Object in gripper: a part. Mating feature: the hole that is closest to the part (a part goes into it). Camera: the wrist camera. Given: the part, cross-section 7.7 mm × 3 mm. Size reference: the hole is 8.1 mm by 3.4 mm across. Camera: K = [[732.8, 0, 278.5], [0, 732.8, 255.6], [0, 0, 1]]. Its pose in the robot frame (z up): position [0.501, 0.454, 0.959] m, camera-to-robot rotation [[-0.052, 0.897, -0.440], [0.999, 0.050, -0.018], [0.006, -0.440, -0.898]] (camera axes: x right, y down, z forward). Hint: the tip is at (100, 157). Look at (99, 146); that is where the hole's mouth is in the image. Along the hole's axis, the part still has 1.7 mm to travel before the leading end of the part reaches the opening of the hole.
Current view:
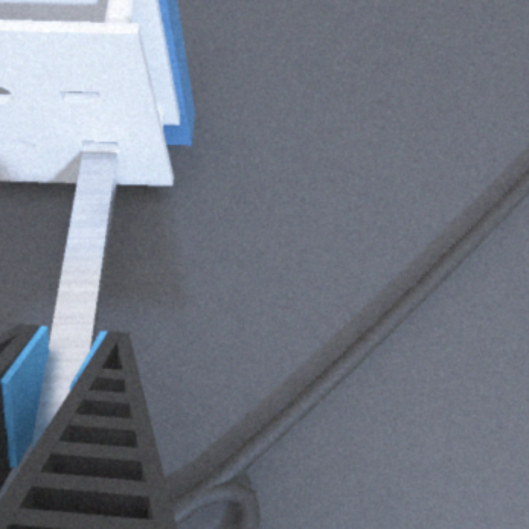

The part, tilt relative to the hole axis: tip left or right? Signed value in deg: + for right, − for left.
0
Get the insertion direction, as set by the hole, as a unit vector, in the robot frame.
[-1.00, -0.02, 0.00]
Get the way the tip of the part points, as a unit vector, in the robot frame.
[-0.98, -0.08, -0.18]
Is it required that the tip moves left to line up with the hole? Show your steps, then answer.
Tip at (100, 157), hole at (99, 146)
Gap along the axis ≈ 1.7 mm
Pushed straight in, it lands at (101, 151)
Its miss has a component of 3.1 px right
Scale that way ≈ 4.53 px/mm
Offset = 3.1 / 4.53 = 0.7 mm
Answer: yes
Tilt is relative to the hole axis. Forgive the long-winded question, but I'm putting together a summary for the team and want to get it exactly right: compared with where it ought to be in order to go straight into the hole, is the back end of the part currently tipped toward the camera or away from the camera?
Toward
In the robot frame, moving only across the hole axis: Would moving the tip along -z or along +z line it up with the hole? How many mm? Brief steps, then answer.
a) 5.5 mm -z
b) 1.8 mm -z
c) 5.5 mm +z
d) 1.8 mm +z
Move right ≈ -0.7 mm, along [-0.02, 0.96, -0.29]
Move to the far side ≈ -1.7 mm, along [0.01, -0.29, -0.96]
z: -0.7 × -0.29 + -1.7 × -0.96 = 1.8 mm
Answer: d
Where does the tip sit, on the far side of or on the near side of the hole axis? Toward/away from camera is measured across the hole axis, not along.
far side
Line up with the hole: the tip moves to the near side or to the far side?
near side
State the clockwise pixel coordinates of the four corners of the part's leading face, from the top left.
(82, 153), (116, 152), (119, 161), (85, 162)
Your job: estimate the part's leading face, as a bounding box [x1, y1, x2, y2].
[82, 152, 119, 162]
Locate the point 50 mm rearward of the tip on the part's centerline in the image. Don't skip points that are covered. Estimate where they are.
(71, 350)
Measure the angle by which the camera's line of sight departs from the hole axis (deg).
57°
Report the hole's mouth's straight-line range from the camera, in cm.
17.3 cm
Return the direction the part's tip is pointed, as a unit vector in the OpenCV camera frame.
[-0.03, -0.81, 0.59]
